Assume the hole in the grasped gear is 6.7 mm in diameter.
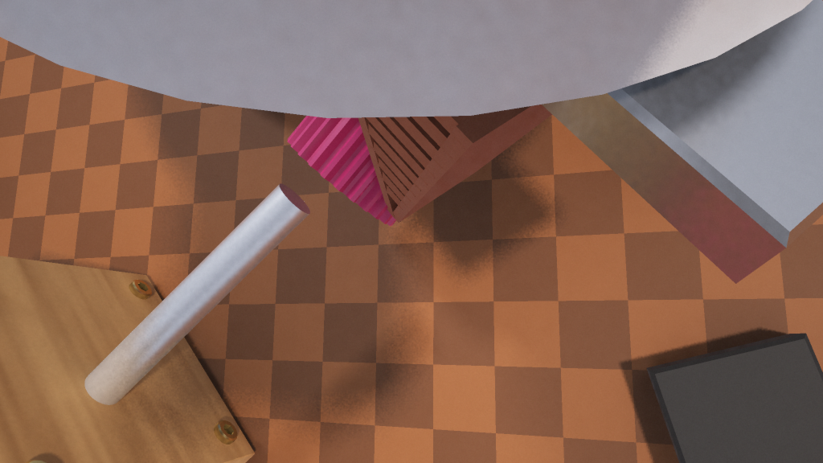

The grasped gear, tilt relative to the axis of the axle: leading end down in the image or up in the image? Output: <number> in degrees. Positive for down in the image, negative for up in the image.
+6
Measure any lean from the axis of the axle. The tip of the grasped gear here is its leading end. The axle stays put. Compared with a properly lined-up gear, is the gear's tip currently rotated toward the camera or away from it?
The tip is rotated 4° toward the camera.
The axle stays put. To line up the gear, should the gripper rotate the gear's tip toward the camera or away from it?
Rotate the tip 4° away from the camera.
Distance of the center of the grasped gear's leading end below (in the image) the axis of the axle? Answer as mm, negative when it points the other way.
+3.2
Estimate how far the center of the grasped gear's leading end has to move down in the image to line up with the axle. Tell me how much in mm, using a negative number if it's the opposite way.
-3.2
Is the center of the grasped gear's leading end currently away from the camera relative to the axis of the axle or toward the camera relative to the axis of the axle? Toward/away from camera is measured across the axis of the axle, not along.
away
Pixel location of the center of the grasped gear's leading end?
[340, 182]
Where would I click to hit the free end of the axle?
[294, 198]
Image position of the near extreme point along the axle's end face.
[291, 202]
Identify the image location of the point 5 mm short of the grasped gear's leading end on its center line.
[360, 158]
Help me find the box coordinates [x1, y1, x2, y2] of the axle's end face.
[279, 183, 310, 213]
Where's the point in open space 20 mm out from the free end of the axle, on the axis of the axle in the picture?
[388, 105]
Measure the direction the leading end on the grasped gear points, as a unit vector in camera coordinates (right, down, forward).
[-0.65, 0.76, 0.08]
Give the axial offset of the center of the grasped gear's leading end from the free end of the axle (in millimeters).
5.9 mm
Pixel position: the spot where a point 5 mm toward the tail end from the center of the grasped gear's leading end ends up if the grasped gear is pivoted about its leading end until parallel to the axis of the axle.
[362, 161]
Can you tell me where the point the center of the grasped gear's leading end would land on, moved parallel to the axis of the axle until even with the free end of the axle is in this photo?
[315, 208]
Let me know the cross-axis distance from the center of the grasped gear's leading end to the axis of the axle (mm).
6.0 mm
